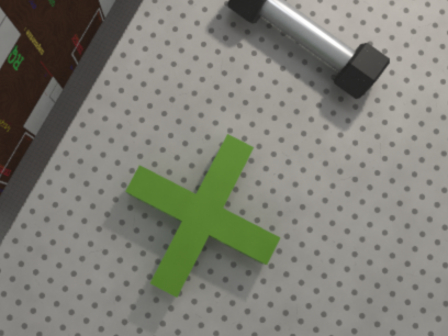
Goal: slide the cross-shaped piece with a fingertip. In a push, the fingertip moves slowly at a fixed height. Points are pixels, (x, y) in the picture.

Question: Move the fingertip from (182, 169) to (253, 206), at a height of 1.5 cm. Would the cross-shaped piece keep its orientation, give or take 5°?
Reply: No
